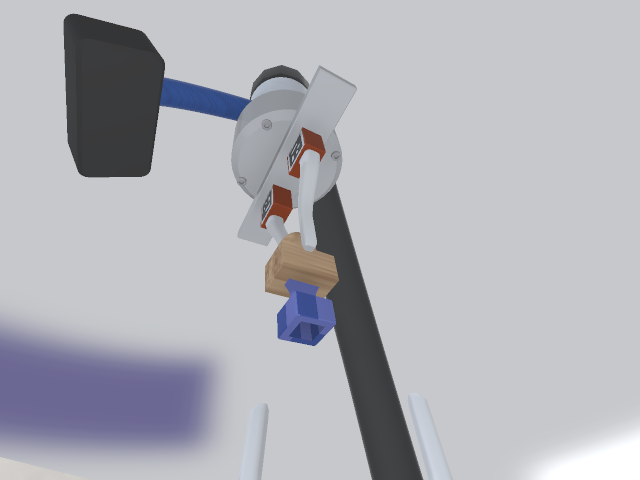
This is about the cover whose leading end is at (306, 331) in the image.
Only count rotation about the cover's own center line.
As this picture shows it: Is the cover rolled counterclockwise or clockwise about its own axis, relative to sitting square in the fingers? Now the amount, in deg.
1° clockwise
